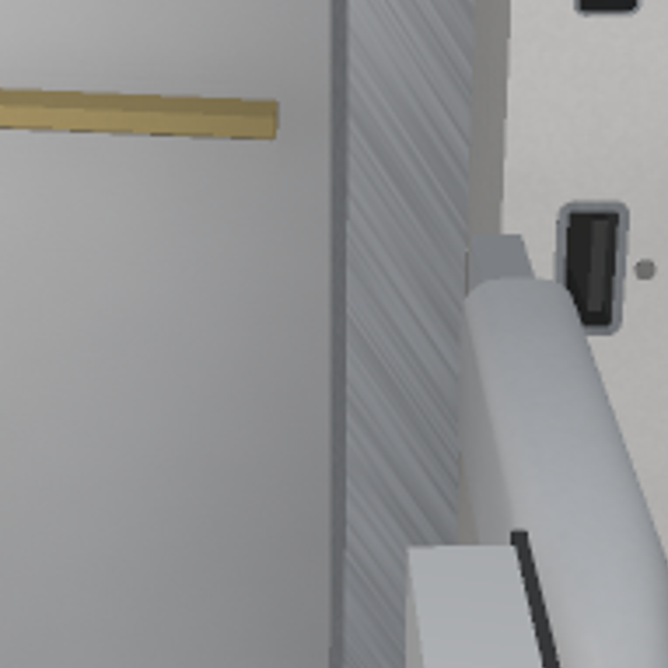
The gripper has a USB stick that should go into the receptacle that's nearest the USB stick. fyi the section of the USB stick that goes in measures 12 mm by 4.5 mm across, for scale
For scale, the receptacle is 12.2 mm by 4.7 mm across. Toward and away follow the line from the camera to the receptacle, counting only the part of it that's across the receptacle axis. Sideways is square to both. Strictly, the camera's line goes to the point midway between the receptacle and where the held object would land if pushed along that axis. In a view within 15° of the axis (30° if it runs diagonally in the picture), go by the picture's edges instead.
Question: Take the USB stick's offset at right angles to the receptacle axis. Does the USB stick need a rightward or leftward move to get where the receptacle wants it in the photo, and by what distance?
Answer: Rightward, 9.0 mm
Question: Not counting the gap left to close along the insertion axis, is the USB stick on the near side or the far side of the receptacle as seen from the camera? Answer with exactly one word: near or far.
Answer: near
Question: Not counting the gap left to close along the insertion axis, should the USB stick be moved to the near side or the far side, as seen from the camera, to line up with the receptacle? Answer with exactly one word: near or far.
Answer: far
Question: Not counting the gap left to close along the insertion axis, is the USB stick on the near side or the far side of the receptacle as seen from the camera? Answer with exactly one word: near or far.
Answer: near
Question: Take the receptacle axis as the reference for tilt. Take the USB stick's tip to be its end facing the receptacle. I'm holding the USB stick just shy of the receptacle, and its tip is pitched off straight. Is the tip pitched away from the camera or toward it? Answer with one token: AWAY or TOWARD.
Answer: TOWARD
